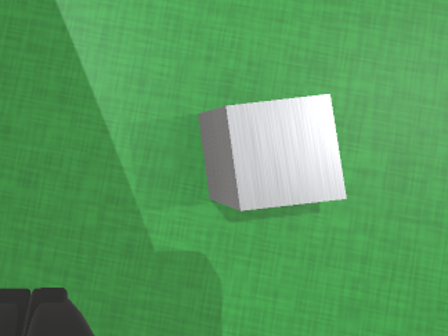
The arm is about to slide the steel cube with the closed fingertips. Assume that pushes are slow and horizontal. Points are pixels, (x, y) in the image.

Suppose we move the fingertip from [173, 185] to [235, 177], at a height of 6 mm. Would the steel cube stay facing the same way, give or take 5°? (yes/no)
no
